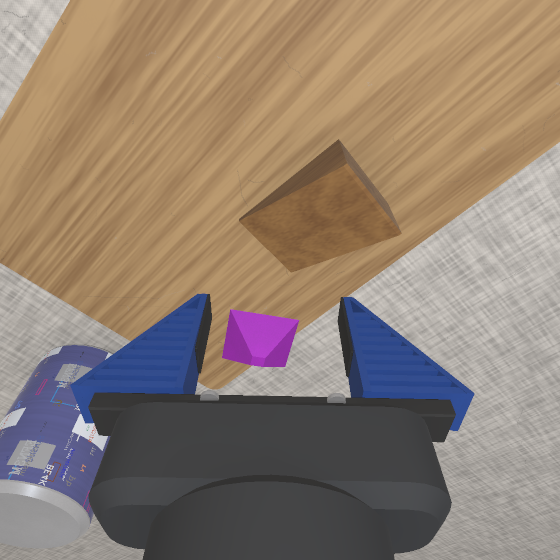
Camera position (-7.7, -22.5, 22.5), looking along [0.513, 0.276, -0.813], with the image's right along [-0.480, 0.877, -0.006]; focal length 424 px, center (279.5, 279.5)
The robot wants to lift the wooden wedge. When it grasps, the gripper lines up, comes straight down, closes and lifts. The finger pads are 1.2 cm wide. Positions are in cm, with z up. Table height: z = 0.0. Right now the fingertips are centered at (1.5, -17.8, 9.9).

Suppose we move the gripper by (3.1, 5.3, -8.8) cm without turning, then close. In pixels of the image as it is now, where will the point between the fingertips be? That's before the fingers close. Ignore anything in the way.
(329, 283)

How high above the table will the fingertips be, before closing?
1.0 cm

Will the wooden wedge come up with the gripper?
No.

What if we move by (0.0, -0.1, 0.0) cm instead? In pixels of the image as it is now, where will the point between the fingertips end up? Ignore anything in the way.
(273, 307)

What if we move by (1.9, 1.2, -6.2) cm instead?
(279, 266)
